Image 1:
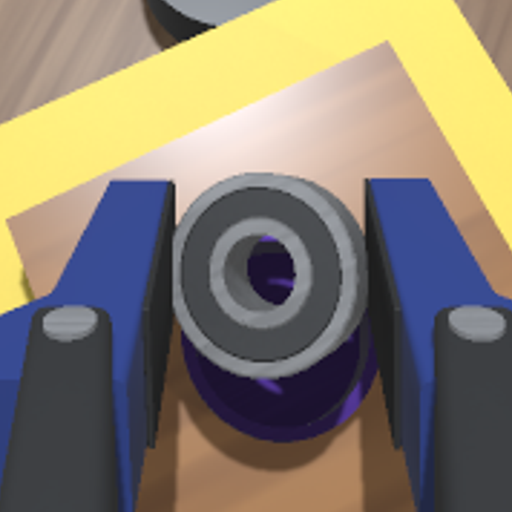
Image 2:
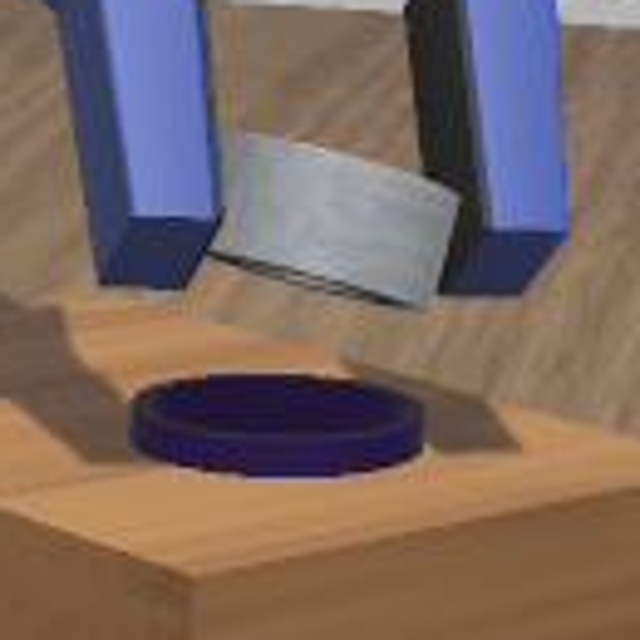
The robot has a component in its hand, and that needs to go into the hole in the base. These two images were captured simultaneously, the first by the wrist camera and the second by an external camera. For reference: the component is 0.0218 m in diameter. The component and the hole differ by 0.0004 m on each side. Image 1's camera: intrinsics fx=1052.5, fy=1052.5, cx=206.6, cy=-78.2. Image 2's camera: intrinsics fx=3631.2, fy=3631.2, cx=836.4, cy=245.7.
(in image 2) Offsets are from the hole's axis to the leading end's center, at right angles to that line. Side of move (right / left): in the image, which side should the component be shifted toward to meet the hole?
Left
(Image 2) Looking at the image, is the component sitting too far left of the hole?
No
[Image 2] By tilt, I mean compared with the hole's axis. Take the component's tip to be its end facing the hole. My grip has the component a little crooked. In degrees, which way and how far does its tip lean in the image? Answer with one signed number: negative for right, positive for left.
13°
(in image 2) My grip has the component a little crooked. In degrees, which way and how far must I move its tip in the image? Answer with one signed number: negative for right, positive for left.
-13°
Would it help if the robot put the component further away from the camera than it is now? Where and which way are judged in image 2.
Yes
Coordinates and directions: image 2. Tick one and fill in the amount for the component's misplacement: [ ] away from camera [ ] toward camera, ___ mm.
Toward camera, 5.3 mm
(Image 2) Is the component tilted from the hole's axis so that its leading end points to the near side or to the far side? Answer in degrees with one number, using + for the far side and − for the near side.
-15
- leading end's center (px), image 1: [280, 268]
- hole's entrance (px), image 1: [281, 330]
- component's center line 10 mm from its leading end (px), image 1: [259, 272]
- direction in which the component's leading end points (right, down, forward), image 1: [0.29, 0.26, 0.92]
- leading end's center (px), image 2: [307, 280]
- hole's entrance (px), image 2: [278, 405]
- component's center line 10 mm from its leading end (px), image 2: [337, 168]
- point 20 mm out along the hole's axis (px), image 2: [287, 181]
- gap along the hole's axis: 12.4 mm
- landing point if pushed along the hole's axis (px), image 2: [302, 420]
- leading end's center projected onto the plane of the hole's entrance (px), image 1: [275, 283]
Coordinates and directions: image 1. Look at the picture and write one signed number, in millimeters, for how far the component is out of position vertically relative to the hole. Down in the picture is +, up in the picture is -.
-5.7 mm
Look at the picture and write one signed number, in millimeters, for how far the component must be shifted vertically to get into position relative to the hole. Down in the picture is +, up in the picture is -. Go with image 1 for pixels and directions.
+5.7 mm
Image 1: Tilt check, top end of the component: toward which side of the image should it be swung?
Right
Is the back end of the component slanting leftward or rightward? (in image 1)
It slants leftward.
